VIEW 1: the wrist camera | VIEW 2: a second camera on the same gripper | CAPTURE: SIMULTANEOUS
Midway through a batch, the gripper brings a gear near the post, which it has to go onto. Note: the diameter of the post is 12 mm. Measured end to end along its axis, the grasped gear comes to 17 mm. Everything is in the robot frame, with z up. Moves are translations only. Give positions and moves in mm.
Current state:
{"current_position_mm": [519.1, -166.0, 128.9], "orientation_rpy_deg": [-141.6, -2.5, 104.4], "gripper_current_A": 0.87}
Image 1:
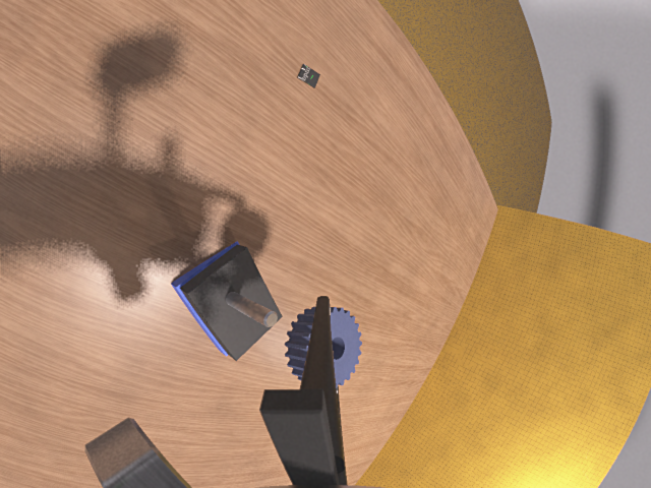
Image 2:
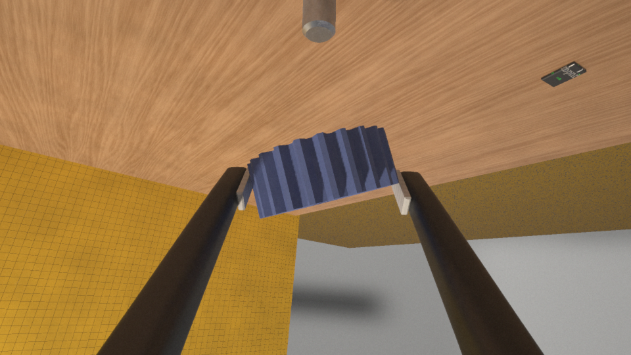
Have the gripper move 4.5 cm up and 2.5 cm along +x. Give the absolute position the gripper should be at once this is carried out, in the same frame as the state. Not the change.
[544.1, -166.0, 173.9]
